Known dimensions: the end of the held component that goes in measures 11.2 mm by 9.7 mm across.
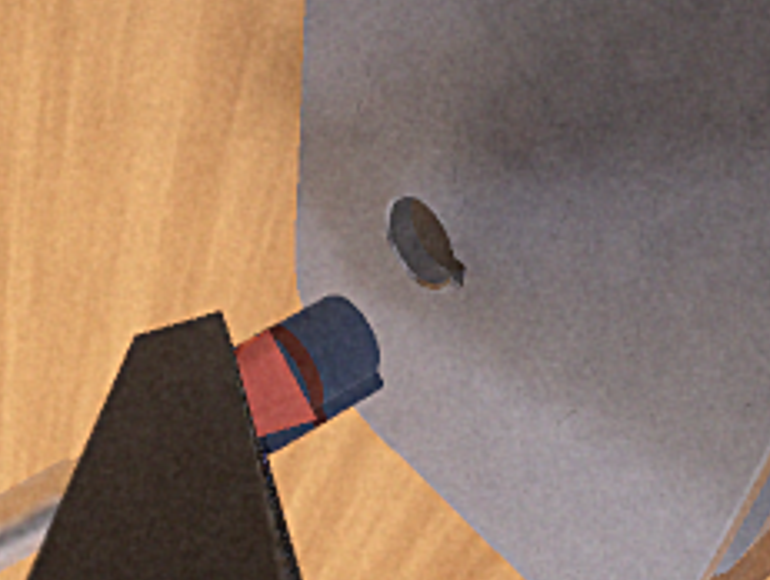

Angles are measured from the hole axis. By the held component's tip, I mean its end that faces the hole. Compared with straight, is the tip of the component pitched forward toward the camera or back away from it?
The tip is pitched forward toward the camera.

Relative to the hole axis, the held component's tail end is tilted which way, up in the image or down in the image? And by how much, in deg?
Down, 1 deg

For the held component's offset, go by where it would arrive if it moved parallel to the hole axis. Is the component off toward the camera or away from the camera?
away from the camera

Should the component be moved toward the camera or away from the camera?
toward the camera

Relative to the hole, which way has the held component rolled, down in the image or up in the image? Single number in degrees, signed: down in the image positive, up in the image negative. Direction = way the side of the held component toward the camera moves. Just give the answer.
38

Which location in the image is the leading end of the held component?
(352, 334)

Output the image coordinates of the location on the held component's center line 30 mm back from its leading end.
(107, 472)

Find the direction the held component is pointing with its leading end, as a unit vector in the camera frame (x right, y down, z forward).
[0.84, -0.44, 0.32]

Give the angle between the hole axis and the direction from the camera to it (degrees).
56 deg

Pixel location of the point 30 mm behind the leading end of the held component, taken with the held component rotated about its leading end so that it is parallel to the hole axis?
(109, 468)

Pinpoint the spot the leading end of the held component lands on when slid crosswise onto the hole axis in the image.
(345, 281)

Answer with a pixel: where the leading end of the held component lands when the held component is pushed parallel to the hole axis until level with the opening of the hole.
(423, 293)
